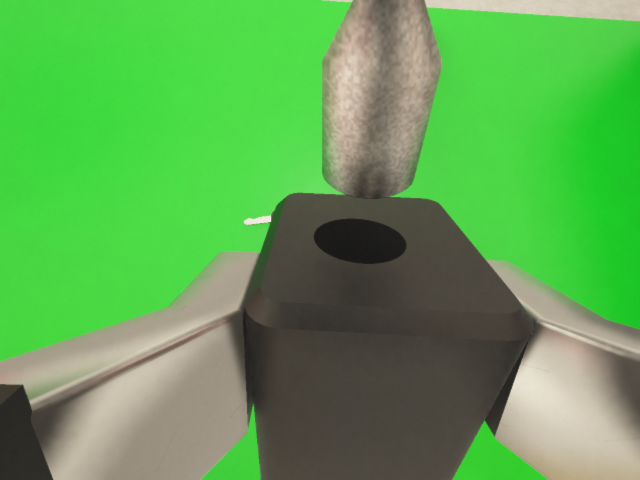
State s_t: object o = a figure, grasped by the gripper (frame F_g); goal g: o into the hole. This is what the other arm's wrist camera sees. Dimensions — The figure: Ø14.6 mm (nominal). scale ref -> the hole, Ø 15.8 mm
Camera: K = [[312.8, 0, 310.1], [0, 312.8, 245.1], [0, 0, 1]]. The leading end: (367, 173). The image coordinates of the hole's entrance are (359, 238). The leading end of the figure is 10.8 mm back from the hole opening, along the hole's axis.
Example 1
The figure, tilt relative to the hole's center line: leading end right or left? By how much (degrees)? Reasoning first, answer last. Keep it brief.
Leading end at (367, 173)
20 mm back along its center line: (385, 23)
If it were straight, that would be at (386, 21)
The difference has a component of 1.0 px left
At about 8.33 px/mm, that's 1.0 / 8.33 = 0.1 mm
Its tail end leans asin(0.1 / 20) = 0° that way
=> 0°
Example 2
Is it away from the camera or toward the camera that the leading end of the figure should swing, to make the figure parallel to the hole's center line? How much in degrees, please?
15° toward
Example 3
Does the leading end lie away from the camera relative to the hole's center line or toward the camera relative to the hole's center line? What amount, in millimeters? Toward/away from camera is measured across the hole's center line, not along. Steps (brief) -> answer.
Leading end at (367, 173), hole at (359, 238)
Gap along the axis ≈ 10.8 mm
Pushed straight in, it lands at (359, 232)
Its miss has a component of 5.9 px away from the camera
Scale that way ≈ 2.66 px/mm
Offset = 5.9 / 2.66 = 2.2 mm
=> 2.2 mm away
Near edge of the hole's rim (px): (356, 262)
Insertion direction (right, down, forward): [-0.03, 0.86, 0.50]
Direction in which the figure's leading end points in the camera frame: [0.02, 0.70, 0.71]
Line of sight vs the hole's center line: 62°
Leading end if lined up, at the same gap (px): (367, 177)
